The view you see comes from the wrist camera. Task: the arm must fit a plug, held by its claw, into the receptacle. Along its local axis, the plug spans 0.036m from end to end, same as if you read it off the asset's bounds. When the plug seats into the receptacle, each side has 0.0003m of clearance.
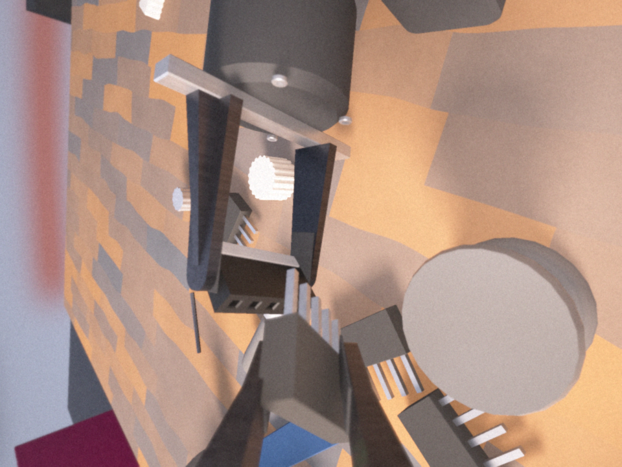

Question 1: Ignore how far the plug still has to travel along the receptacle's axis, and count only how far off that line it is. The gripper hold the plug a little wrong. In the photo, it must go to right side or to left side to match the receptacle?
Left side
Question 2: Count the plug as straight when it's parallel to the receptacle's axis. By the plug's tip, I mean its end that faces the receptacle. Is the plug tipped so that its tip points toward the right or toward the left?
Its tip points toward the right.
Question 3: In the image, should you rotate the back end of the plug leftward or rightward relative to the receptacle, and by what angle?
Rightward, 25°
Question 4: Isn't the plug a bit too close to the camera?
Yes
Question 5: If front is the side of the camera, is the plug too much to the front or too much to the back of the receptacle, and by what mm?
Too much to the front, 9 mm.
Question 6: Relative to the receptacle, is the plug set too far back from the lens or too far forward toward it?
Too far forward toward the lens, 9 mm.
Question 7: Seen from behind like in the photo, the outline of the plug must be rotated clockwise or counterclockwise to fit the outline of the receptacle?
counterclockwise
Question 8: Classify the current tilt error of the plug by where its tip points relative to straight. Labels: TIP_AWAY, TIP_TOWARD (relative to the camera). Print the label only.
TIP_AWAY
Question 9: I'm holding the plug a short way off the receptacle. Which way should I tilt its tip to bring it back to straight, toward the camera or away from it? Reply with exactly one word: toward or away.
toward
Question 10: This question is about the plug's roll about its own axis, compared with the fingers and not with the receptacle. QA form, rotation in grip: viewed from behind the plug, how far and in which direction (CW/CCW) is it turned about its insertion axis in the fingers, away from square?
26° CCW
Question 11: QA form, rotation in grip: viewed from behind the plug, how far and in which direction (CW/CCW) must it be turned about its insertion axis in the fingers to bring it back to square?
26° CW
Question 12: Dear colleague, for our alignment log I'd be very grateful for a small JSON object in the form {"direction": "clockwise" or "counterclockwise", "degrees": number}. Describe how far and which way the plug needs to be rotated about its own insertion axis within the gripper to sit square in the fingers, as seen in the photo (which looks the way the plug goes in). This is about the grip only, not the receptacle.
{"direction": "clockwise", "degrees": 26}
